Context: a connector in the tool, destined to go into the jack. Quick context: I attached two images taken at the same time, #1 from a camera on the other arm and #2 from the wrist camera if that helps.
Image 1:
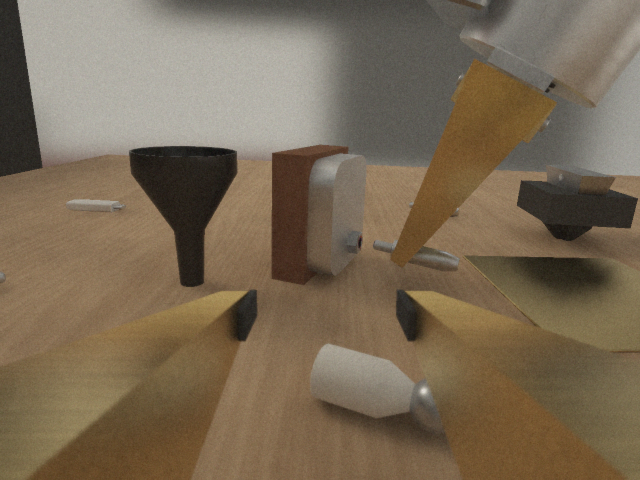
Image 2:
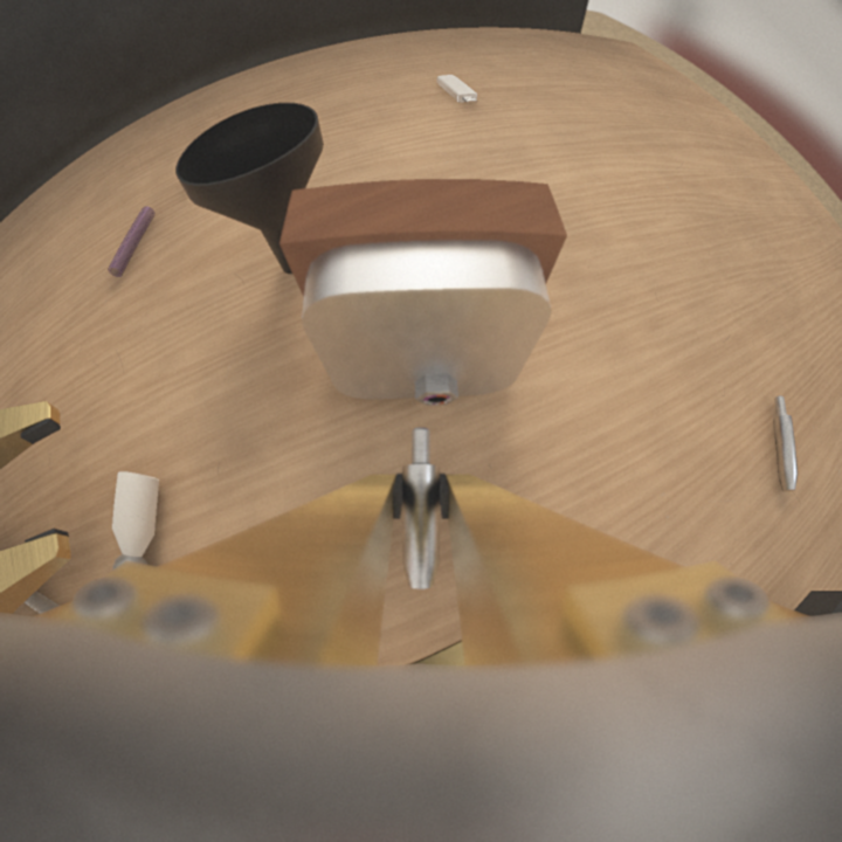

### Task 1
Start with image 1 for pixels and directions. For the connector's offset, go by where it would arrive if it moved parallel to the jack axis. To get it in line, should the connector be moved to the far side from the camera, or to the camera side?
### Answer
To the far side from the camera, 5.8 mm.

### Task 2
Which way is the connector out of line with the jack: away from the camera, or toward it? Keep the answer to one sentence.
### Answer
It is out of line toward the camera.

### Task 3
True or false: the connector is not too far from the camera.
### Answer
True

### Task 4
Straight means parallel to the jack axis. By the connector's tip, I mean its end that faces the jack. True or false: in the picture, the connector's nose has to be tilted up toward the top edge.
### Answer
False

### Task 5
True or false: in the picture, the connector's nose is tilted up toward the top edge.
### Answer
True

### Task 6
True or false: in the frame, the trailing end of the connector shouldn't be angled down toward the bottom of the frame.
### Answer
True
